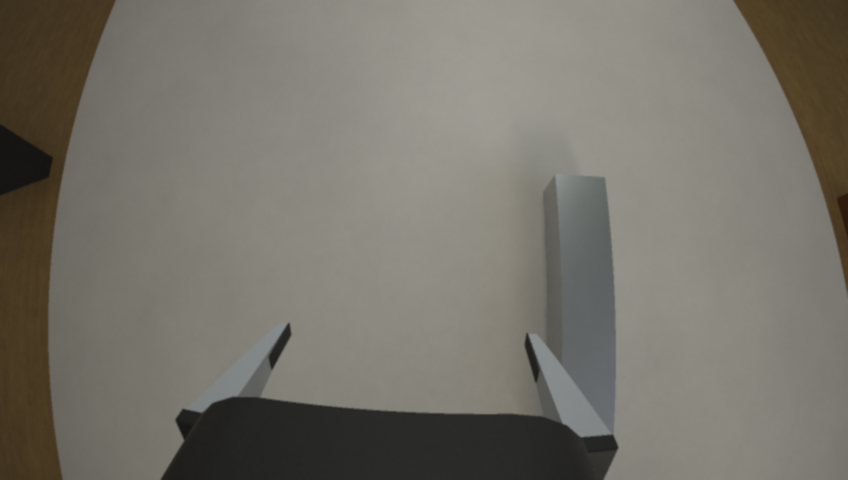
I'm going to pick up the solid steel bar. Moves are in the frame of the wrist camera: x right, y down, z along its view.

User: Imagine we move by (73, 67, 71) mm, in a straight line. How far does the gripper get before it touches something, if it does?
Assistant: About 82 mm
